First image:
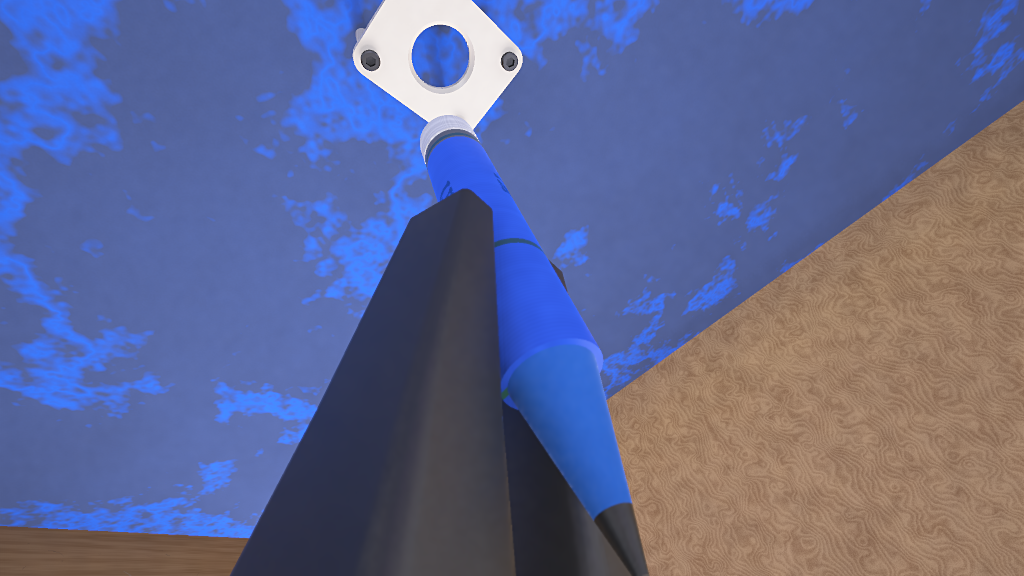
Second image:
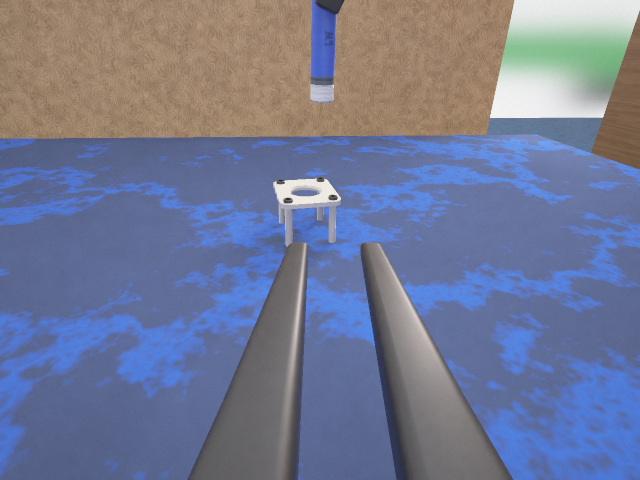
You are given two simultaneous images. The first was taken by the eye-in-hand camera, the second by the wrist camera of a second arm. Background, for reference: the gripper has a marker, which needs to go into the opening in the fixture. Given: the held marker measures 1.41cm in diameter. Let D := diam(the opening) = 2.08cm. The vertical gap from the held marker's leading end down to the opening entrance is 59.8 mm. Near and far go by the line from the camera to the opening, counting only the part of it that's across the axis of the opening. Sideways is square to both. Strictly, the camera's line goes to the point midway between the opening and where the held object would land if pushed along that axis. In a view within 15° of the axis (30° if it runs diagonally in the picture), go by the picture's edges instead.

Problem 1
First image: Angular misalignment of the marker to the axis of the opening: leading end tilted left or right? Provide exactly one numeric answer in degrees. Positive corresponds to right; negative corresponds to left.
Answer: 1

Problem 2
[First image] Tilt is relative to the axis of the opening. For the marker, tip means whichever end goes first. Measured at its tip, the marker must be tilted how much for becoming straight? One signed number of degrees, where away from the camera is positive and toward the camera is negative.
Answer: -3°

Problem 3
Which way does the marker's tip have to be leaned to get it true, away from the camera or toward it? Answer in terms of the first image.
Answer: Toward

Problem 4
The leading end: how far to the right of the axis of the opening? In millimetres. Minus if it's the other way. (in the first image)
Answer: -11
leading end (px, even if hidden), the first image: (447, 141)
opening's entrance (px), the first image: (442, 59)
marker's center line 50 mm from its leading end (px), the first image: (498, 256)
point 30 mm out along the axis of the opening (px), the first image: (462, 88)
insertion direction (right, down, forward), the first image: [-0.32, -0.65, 0.69]
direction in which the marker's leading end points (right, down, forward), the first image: [-0.28, -0.63, 0.72]
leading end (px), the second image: (321, 101)
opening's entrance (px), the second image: (305, 190)
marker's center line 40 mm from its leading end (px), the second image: (323, 26)
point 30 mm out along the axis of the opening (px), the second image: (305, 147)
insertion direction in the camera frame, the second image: [-0.01, 0.89, 0.46]
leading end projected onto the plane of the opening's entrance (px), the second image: (320, 193)
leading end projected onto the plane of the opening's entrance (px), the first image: (409, 68)
